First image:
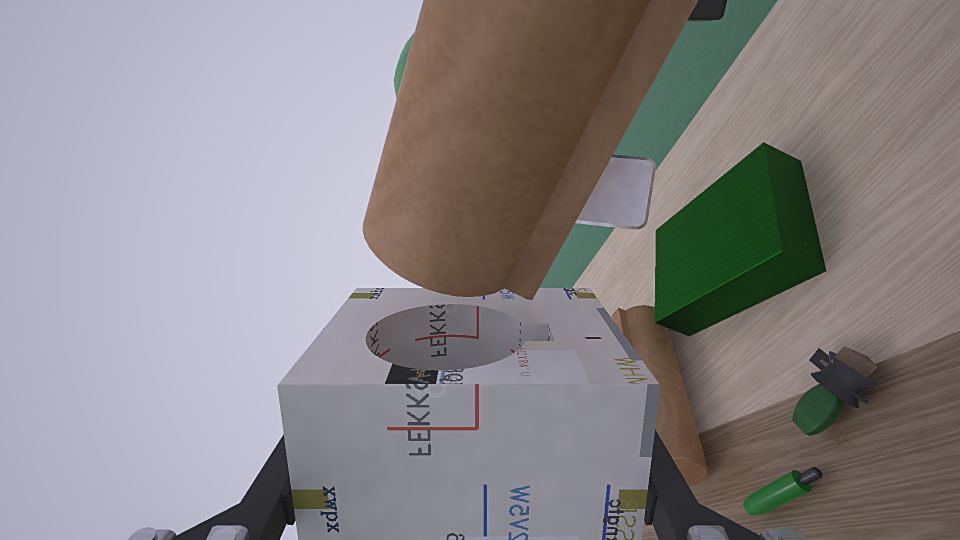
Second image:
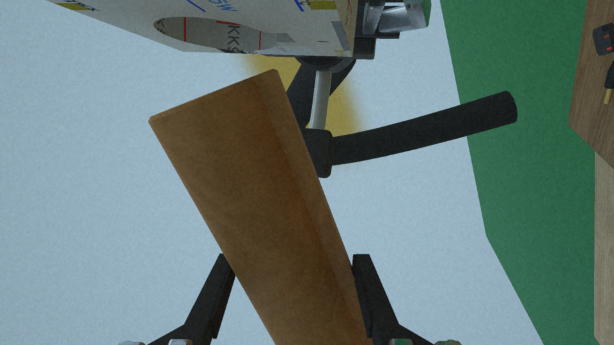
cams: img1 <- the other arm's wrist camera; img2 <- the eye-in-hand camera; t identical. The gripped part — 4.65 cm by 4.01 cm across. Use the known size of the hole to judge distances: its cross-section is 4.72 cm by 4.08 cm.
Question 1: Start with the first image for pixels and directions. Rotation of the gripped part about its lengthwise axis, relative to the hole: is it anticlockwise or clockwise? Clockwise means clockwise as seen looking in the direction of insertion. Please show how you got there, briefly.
Across its tip, its midline runs from (363, 211) to (517, 285)
Matched to the hole, that would run from (356, 218) to (519, 276)
So it's rolled about 12° clockwise
Answer: clockwise
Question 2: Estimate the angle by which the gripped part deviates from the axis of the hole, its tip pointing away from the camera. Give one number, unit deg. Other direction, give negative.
19
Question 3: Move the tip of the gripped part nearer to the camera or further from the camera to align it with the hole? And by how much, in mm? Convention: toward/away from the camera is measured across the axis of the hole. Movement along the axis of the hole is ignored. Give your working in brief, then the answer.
The first image: tip at (440, 248), hole at (446, 331)
The second image: tip at (204, 95), hole at (218, 36)
Let g be the gap along the axis, d the offset away from the first image's camera, and s the offset to the right in the first image
s ≈ -1.3 mm
In the first image it looks 21.3 mm out along the axis: 0.92 g + 0.4 d = 21.3
In the second image it looks 19.2 mm out along the axis: 0.98 g - 0.18 d - 0.12 s = 19.2
Solving: g = 20.5 mm, d = 6.0 mm
Answer: nearer, 6.0 mm
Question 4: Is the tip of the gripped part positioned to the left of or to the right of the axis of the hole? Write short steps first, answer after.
Tip at (440, 248), hole at (446, 331)
Gap along the axis ≈ 20.6 mm
Pushed straight in, it lands at (441, 323)
Its miss has a component of 4.9 px to the left
Scale that way ≈ 3.82 px/mm
Offset = 4.9 / 3.82 = 1.3 mm
Answer: left
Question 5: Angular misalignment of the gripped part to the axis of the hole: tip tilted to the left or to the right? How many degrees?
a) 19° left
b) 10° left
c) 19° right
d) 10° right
a
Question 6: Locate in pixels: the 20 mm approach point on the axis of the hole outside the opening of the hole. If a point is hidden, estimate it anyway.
(445, 256)
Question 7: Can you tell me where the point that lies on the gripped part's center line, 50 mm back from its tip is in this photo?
(517, 47)
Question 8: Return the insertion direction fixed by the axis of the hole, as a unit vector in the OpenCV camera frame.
[0.00, 0.96, 0.28]
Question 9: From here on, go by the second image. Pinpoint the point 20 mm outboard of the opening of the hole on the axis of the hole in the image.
(217, 95)
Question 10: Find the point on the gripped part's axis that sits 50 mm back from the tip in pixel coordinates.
(261, 214)
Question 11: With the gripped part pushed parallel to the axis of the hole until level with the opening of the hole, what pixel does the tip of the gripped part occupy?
(204, 31)
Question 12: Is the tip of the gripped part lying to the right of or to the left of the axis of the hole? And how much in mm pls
left, 4.4 mm
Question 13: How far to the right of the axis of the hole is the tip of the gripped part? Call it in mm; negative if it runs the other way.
-4.4
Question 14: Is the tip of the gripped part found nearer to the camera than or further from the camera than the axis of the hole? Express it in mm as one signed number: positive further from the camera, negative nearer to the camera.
-4.1
